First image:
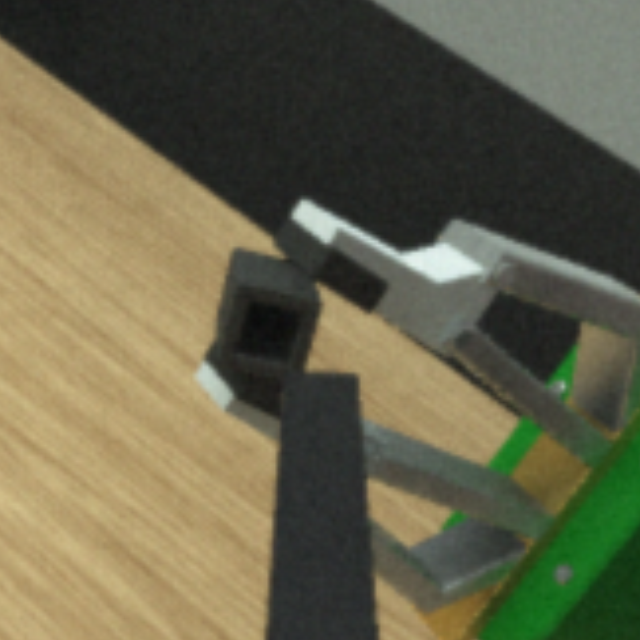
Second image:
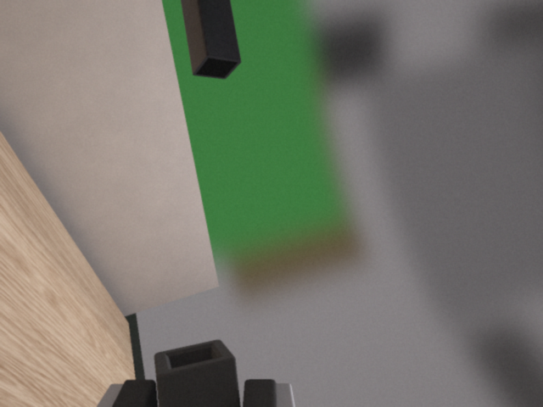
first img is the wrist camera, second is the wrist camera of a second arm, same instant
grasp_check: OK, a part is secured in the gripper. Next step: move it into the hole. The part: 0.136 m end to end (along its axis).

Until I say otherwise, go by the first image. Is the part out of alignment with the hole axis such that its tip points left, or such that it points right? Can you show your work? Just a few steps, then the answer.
Tip at [319, 407]
50 mm back along its center line: [320, 608]
If it were straight, that would be at [369, 603]
The difference has a component of 49.2 px left
At about 10.28 px/mm, that's 49.2 / 10.28 = 4.8 mm
Its rear end leans asin(4.8 / 50) = 6° that way, so its tip points right
So: right

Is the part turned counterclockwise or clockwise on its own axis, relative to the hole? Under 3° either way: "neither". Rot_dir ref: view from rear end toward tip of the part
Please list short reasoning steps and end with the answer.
Across its tip, its midline runs from [282, 407] to [357, 408]
Matched to the hole, that would run from [283, 398] to [355, 416]
So it's rolled about 14° counterclockwise
So: counterclockwise

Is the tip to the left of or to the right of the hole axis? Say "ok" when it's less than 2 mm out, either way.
right

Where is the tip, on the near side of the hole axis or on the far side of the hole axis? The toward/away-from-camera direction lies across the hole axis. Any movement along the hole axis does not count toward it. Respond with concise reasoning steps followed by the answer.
The first image: tip at [319, 407], hole at [270, 334]
The second image: tip at [216, 68], hole at [192, 354]
Let g be the gap along the axis, d the offset away from the first image's camera, and s the offset to the right in the first image
s ≈ 5.2 mm
In the first image it looks 10.6 mm out along the axis: 0.32 g + 0.95 d - 0.03 s = 10.6
In the second image it looks 68.0 mm out along the axis: 0.96 g - 0.16 d - 0.25 s = 68.0
Solving: g = 70.1 mm, d = -12.3 mm
So: near side

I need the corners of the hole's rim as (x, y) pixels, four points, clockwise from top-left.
[250, 301], [303, 314], [289, 365], [237, 354]

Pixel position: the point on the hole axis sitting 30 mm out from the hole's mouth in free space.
[280, 392]

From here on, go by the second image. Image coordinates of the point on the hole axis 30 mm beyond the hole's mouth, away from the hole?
[179, 228]

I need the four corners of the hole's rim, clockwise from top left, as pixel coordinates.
[168, 353], [210, 344], [219, 356], [171, 367]

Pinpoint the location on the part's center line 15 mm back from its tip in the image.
[207, 15]

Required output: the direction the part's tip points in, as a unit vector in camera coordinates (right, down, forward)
[0.18, 0.98, -0.13]

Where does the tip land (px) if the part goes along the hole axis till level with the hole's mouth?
[246, 341]

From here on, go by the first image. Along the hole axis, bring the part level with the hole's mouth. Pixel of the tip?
[282, 262]

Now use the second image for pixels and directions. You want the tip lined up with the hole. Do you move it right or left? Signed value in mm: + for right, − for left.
-13.2
